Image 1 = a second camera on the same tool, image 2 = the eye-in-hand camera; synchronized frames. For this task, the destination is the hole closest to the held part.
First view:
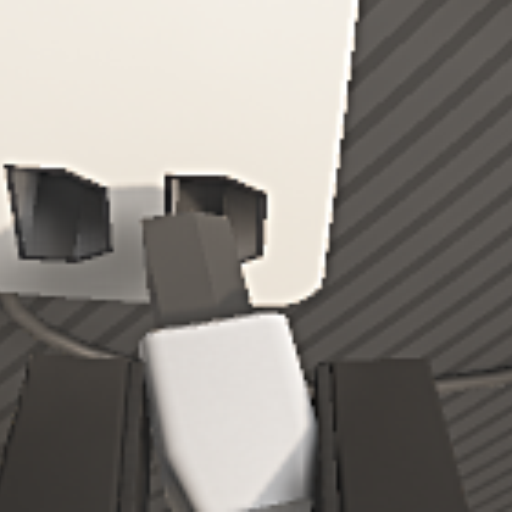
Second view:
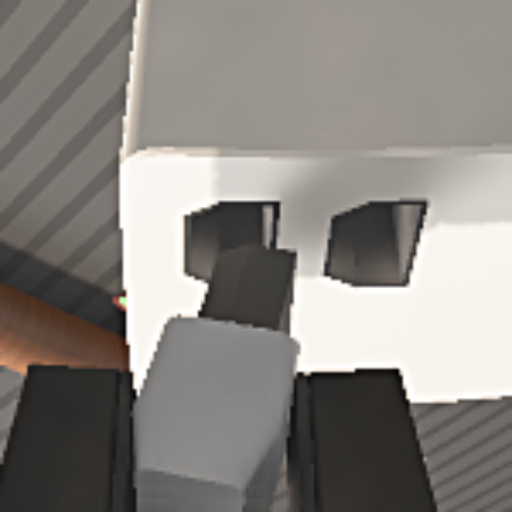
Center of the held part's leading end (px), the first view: (185,246)
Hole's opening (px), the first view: (215,224)
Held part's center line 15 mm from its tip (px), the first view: (215,373)
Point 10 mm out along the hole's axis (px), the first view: (213,299)
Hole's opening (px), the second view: (229,246)
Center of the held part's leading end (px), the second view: (255,288)
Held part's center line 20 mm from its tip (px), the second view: (216,422)
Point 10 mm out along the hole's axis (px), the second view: (229,316)
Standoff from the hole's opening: 5 mm
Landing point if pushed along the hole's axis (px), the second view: (255,257)
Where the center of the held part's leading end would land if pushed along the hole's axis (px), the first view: (187,212)
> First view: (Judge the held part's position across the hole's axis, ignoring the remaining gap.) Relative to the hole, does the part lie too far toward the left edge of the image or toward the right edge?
It lies too far toward the left edge.
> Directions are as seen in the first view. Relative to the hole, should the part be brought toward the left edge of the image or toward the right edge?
It should be brought toward the right edge.
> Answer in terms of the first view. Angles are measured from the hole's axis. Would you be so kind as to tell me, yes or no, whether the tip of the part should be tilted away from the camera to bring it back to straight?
Yes
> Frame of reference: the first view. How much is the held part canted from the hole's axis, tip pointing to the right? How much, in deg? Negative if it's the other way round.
-13
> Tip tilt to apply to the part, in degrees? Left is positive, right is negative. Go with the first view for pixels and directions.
-13°
